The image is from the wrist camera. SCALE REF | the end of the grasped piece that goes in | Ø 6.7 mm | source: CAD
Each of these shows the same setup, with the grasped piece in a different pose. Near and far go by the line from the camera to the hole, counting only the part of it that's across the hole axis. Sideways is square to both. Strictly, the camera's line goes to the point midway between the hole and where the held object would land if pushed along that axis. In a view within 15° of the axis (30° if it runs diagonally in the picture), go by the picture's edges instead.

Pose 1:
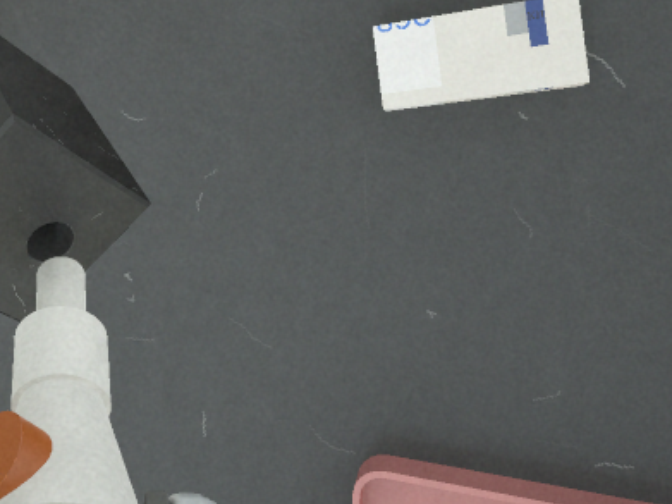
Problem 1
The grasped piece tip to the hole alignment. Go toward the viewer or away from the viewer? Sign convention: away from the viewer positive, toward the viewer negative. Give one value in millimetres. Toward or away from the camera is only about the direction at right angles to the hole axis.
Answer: -2.6
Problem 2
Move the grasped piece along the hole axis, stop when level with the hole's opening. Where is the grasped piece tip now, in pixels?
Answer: [52, 256]

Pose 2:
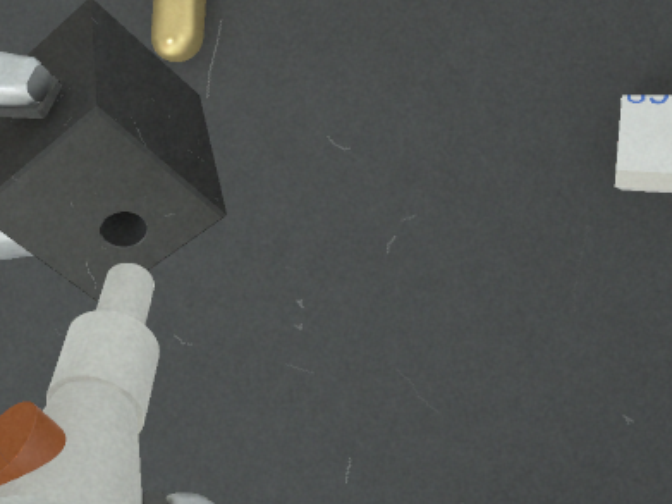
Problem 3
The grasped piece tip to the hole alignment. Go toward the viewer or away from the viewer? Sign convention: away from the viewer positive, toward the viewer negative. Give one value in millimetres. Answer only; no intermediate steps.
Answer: 3.5
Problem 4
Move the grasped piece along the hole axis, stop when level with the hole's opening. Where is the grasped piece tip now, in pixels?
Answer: [124, 212]

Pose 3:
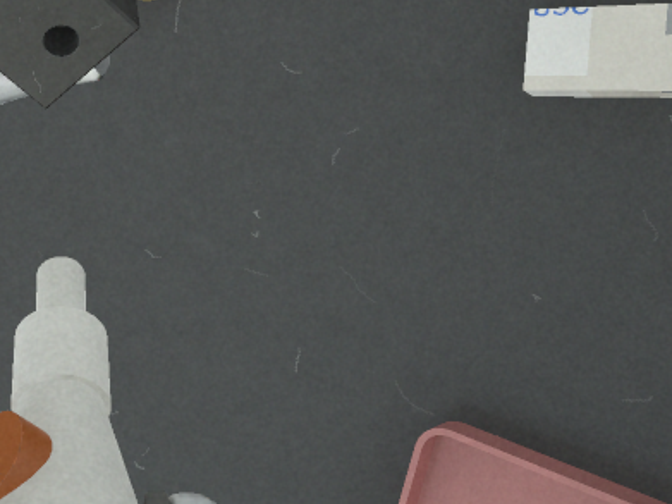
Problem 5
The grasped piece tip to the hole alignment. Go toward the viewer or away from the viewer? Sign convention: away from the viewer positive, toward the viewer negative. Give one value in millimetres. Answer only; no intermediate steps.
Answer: 0.0
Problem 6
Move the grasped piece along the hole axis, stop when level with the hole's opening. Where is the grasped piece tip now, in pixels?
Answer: [61, 41]

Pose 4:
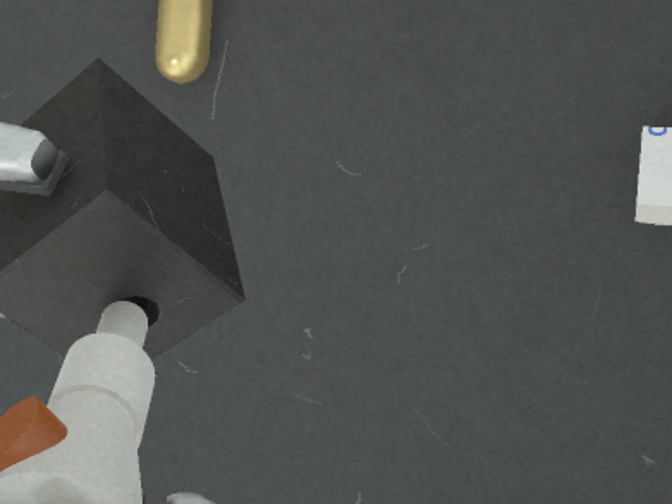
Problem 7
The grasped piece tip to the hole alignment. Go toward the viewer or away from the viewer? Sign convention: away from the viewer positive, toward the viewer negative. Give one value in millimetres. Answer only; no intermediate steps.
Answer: 0.2
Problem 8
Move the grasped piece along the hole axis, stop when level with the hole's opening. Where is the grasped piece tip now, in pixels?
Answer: [124, 314]

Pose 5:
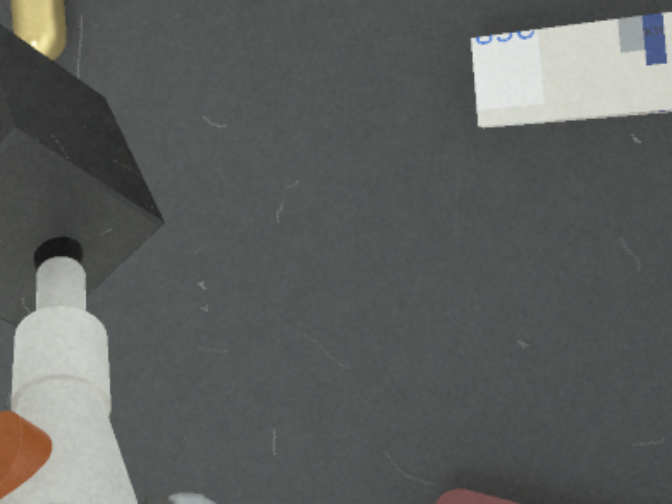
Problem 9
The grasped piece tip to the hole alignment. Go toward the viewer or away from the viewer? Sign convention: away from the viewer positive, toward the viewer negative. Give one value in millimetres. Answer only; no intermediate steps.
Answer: -1.6
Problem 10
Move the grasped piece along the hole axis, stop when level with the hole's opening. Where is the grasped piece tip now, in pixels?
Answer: [58, 265]

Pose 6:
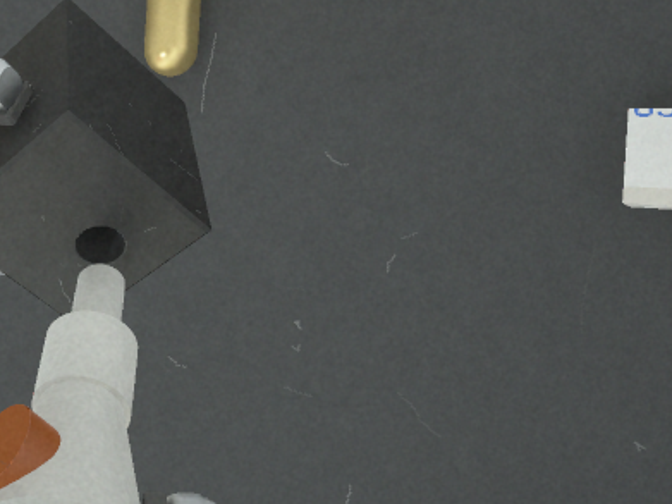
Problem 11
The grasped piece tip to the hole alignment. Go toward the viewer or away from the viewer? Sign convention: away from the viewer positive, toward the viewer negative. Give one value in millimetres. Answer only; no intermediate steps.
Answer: -2.9
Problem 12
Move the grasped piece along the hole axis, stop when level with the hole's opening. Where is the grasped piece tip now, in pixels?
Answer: [100, 261]

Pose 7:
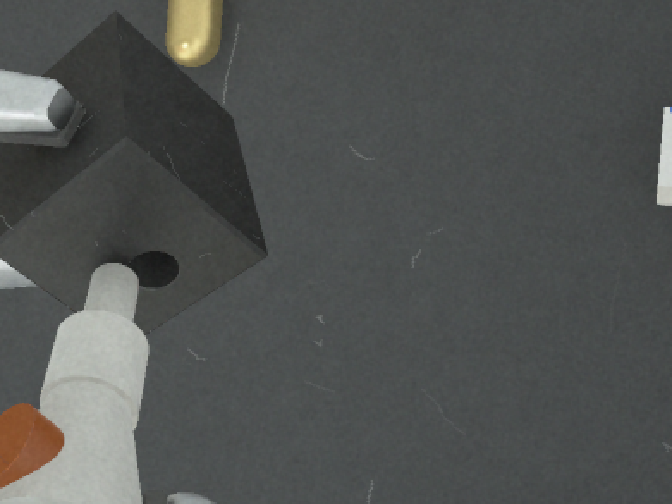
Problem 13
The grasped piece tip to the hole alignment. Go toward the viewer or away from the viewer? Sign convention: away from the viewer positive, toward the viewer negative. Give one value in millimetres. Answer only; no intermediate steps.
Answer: -0.4
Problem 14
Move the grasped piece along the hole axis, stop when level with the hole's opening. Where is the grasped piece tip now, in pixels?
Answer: [115, 275]

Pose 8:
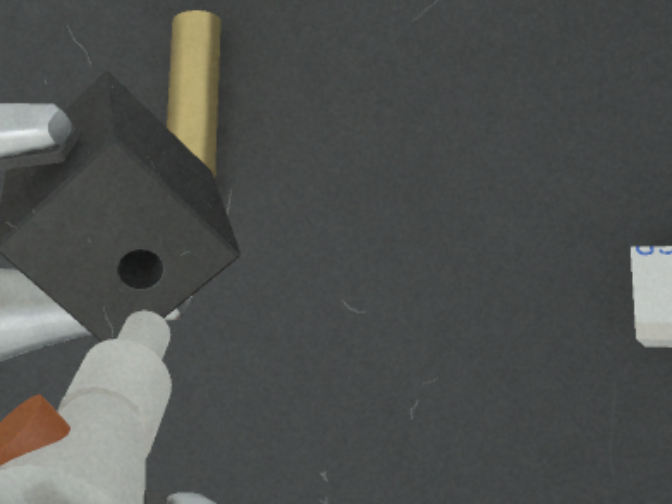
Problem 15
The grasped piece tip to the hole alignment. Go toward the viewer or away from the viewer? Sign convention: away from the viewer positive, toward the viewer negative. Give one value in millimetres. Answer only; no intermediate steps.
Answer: -1.3
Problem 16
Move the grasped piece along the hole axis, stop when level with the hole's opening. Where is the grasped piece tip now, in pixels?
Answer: [140, 277]
